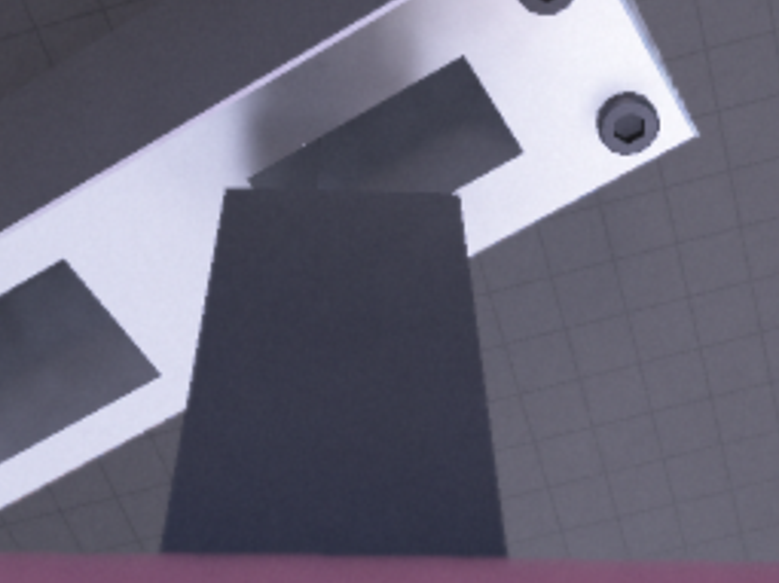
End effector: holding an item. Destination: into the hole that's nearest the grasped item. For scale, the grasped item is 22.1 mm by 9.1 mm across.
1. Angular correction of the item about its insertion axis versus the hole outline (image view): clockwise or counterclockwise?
counterclockwise
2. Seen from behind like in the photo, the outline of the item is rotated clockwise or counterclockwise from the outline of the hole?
clockwise
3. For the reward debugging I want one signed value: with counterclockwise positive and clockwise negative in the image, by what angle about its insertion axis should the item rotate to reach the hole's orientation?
34°
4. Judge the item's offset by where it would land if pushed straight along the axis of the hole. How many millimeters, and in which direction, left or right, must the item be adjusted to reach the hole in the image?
4.3 mm, right
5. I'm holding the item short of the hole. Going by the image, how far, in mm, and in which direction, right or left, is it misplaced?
4.3 mm, left
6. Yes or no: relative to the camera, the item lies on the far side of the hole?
Yes
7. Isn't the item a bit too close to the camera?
No
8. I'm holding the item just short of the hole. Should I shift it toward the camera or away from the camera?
I should shift it toward the camera.
